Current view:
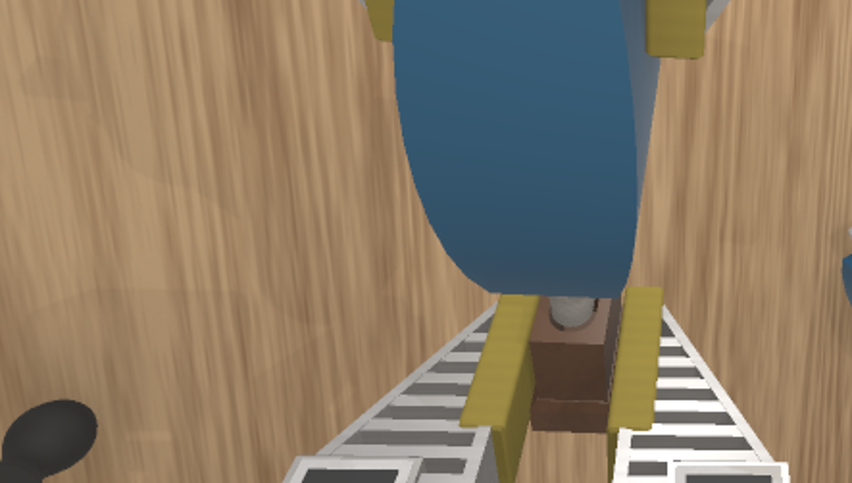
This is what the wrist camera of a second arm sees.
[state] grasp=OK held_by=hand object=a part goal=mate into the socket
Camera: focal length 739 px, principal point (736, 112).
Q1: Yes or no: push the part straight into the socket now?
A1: Yes. It's lined up and straight, so slide it straight in.
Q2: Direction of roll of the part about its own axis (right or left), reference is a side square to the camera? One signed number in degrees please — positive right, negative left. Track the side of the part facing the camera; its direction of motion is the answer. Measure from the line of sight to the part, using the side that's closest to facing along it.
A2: -13.9
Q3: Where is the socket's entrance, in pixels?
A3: (577, 292)
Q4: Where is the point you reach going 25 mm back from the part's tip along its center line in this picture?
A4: (566, 184)
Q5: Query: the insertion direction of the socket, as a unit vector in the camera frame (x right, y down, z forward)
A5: [-0.07, 0.79, 0.61]
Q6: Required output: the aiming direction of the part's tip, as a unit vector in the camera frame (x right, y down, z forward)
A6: [-0.07, 0.79, 0.61]
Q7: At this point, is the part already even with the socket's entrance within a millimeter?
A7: yes
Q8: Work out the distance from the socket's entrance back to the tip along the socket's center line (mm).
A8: 0
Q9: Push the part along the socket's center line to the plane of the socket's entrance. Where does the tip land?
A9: (577, 292)
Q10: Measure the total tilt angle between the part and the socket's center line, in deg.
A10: 0.2
